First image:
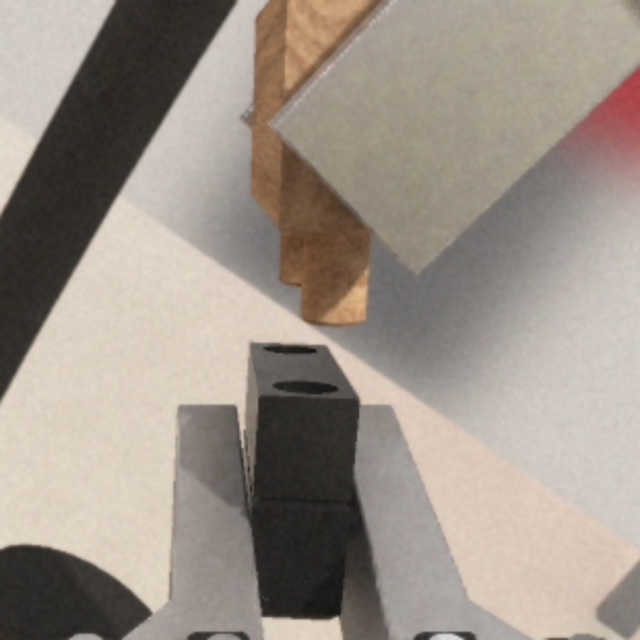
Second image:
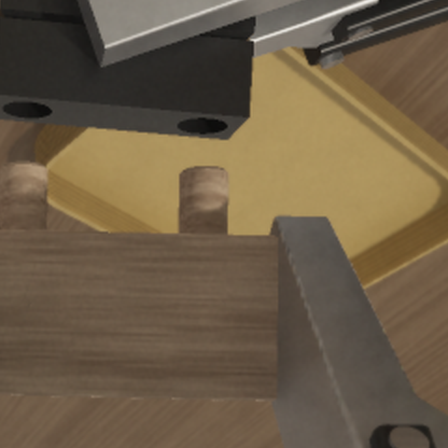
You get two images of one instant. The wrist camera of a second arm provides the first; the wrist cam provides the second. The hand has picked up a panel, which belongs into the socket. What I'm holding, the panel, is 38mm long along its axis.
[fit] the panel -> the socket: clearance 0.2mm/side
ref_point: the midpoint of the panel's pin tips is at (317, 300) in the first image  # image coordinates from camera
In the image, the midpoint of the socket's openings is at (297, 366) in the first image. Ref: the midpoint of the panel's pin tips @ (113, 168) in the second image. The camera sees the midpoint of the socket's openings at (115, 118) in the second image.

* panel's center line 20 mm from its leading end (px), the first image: (325, 149)
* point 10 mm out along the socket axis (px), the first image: (302, 295)
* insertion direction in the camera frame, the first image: [-0.03, 0.96, 0.29]
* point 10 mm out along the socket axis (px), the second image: (110, 175)
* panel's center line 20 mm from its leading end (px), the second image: (111, 287)
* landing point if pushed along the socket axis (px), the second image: (117, 114)
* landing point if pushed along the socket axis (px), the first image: (312, 367)
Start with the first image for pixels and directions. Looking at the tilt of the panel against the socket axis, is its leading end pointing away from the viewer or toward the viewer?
away
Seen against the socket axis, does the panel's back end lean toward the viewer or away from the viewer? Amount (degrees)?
toward, 4°
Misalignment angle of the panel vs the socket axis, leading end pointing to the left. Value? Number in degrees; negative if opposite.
-1
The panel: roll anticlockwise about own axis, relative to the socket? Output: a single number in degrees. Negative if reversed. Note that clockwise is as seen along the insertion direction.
2
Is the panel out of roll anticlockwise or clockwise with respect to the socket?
anticlockwise
